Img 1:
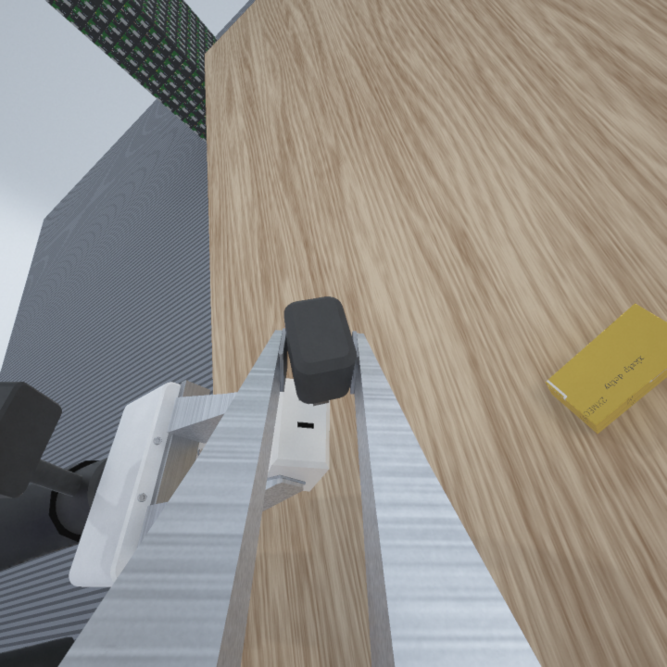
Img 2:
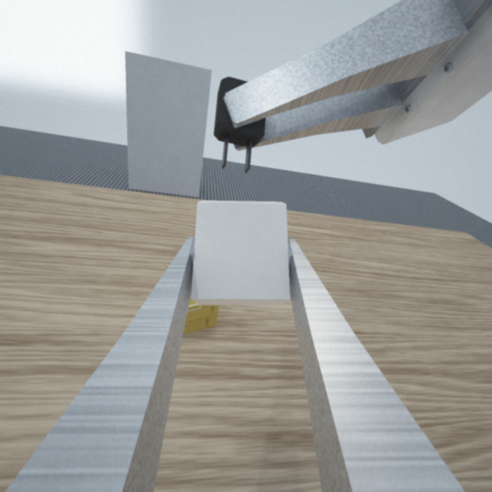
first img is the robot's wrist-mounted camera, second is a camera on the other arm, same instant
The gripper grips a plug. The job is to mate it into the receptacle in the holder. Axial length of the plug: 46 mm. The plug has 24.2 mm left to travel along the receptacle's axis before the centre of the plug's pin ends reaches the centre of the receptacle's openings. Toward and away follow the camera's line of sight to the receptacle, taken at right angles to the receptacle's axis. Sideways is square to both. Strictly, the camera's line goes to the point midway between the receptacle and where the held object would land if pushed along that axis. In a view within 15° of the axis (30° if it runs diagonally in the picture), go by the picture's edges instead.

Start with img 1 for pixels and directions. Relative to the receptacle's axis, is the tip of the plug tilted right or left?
right

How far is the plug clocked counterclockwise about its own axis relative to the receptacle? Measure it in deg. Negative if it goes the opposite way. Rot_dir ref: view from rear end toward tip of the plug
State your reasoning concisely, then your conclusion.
Across its tip, its midline runs from (309, 389) to (325, 386)
Matched to the receptacle, that would run from (309, 388) to (325, 388)
So it's rolled about 14° counterclockwise
=> +14

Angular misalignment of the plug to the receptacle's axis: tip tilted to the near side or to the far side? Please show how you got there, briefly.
Tip at (317, 388)
30 mm back along its center line: (318, 353)
If it were straight, that would be at (335, 349)
The difference has a component of 9.8 px to the near side
At about 2.49 px/mm, that's 9.8 / 2.49 = 3.9 mm
Its rear end leans asin(3.9 / 30) = 7° that way, so its tip points to the far side
=> far side

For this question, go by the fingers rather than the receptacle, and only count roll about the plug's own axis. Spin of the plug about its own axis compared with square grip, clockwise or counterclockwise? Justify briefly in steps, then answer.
Across its tip, its midline runs from (309, 389) to (325, 386)
Square in the fingers, that would run from (309, 388) to (325, 388)
So it's rolled about 14° counterclockwise
=> counterclockwise

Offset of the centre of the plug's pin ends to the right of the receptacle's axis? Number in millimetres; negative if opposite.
0.0
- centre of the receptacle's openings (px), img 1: (306, 411)
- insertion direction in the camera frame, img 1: [-0.25, 0.55, 0.80]
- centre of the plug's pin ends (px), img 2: (235, 169)
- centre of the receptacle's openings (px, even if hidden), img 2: (234, 210)
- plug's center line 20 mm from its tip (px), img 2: (238, 133)
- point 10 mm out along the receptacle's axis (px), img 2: (235, 193)
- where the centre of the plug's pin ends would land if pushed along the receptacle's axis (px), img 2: (234, 210)
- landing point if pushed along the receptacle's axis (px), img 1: (306, 411)
